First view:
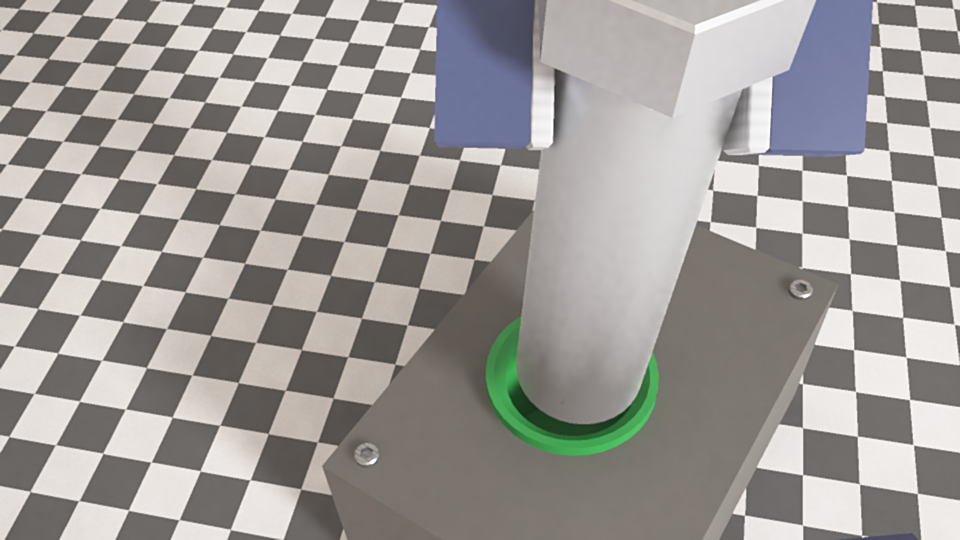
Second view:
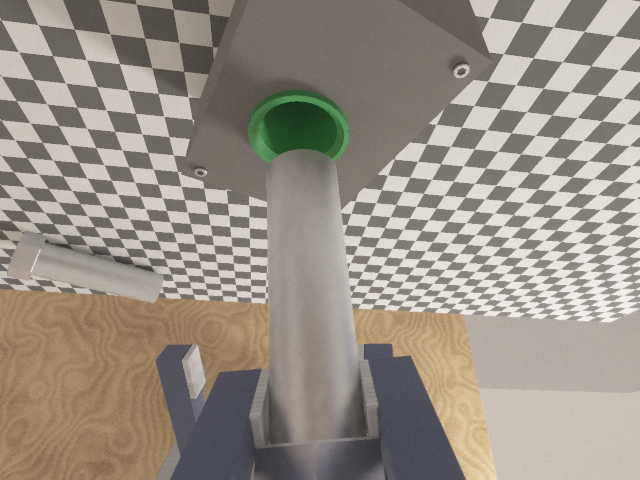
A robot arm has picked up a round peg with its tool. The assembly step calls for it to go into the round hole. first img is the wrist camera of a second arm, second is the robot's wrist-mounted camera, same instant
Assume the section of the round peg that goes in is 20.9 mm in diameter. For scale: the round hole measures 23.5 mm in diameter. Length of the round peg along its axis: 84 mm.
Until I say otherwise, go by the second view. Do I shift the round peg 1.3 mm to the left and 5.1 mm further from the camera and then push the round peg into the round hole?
Not yet. That move goes the wrong way. Swing the round peg's tail end 4° to the left and 3° nearer to the camera, pivoting on its tip. Shift the round peg 1.3 mm to the left and 5.1 mm nearer to the camera. Then push it straight in.
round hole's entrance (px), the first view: (571,371)
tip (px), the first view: (578,366)
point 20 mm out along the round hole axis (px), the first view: (575,302)
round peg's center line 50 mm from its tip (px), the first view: (624,164)
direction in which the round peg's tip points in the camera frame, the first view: [-0.03, 0.58, 0.81]
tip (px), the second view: (301,172)
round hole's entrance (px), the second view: (298,137)
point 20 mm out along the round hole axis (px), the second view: (296,189)
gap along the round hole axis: 9.4 mm
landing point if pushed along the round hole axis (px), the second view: (302,150)
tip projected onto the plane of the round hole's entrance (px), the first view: (576,397)
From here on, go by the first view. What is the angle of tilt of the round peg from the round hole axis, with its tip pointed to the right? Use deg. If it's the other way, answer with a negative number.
-4
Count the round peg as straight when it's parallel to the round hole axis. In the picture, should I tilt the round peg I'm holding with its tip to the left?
No
